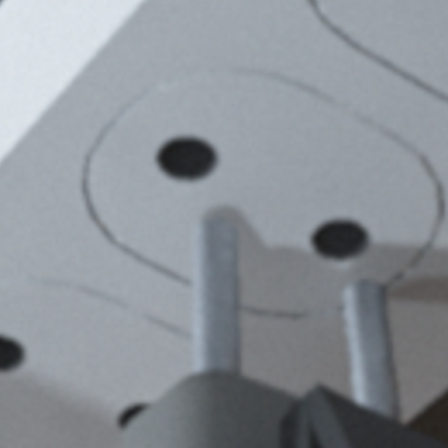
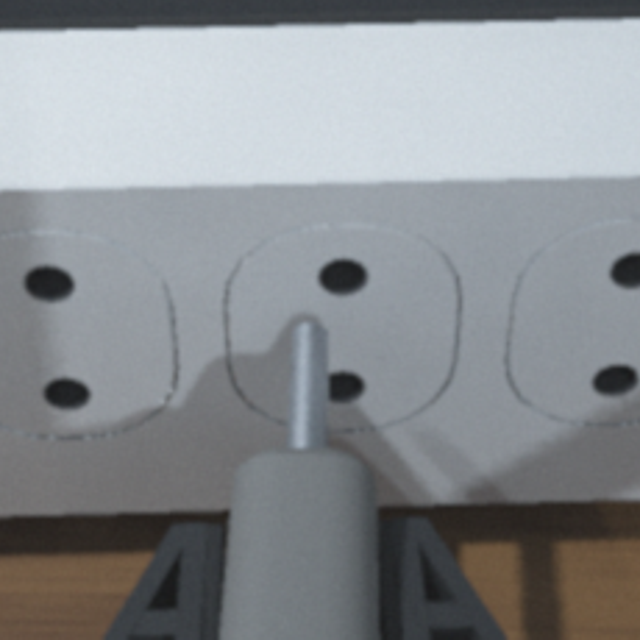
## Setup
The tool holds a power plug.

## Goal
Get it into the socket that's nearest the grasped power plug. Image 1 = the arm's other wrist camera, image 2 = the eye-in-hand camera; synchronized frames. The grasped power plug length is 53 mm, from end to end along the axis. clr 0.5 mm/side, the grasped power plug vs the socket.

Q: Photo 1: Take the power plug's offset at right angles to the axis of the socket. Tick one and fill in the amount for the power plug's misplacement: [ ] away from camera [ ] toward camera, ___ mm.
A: Away from camera, 6.9 mm
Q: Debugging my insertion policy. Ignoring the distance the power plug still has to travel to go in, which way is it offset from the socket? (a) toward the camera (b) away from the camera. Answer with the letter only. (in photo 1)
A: b
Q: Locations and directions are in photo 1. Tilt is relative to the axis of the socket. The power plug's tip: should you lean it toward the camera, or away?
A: away
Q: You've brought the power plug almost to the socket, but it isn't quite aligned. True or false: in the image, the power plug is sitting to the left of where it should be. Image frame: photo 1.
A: False
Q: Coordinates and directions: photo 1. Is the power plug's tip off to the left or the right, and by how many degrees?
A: The left, 3.0°
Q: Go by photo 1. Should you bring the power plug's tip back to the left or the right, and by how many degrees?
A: The right, 3.0°
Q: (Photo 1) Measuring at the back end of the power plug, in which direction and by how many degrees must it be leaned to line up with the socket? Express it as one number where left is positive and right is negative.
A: +3.0°
